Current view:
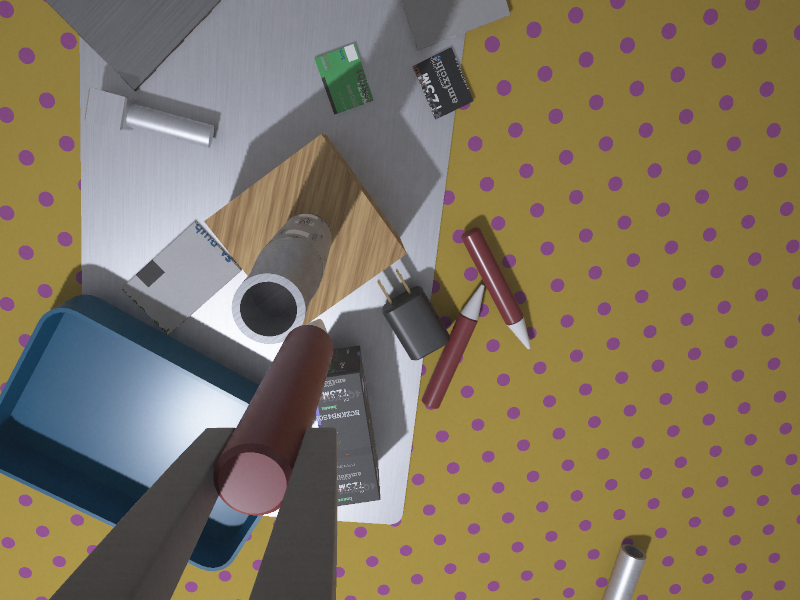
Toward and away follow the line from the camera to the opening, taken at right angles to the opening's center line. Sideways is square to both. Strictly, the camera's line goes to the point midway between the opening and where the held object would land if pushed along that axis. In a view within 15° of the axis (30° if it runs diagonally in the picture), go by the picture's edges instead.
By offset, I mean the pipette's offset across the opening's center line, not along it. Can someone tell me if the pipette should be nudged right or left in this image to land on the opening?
It should be nudged left.

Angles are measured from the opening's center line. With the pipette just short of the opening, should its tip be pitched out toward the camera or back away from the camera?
Back away from the camera

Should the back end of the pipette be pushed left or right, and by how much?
Right, 3°
